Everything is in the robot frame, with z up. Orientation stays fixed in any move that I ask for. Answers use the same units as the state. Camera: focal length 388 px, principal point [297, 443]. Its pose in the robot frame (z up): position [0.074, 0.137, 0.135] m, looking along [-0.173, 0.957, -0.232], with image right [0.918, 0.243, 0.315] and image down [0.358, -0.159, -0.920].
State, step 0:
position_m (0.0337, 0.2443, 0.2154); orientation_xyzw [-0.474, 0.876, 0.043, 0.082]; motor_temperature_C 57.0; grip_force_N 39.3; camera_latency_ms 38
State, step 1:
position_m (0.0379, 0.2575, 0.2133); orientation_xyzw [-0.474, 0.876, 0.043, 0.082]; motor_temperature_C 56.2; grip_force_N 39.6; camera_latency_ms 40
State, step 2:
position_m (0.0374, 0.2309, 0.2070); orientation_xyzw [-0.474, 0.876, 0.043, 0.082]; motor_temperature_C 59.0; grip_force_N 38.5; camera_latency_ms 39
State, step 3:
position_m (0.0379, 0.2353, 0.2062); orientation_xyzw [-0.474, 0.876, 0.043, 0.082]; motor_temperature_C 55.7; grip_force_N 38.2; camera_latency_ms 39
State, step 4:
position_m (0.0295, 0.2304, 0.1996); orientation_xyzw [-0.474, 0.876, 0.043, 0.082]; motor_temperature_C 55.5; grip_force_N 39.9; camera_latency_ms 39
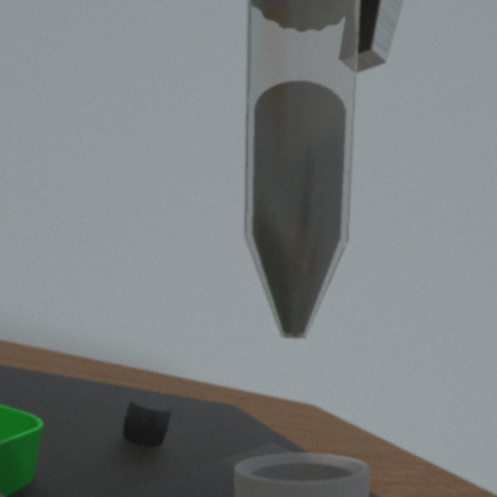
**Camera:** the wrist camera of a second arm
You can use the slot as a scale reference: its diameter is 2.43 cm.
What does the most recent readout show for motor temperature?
55.5 C
